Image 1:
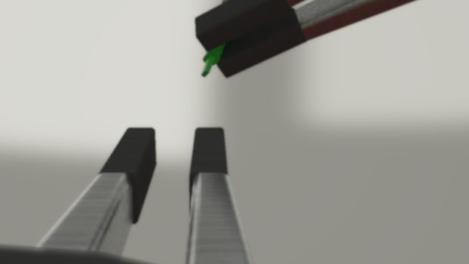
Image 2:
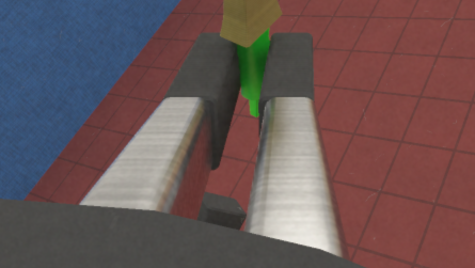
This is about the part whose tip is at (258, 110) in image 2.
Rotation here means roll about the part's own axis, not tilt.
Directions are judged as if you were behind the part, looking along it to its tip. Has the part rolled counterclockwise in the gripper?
no
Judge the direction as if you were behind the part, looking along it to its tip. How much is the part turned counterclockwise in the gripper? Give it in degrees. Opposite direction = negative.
-32
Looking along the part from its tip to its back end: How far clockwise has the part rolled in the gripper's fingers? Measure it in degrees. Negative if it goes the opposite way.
-32
